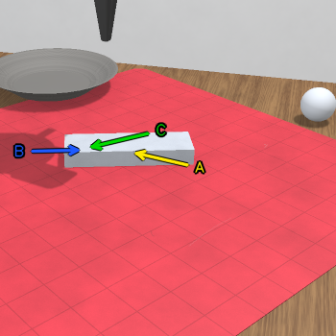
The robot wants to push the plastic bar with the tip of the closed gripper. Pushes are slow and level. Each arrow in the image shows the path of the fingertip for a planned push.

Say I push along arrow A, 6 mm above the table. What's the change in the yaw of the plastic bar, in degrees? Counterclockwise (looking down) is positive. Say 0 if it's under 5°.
17
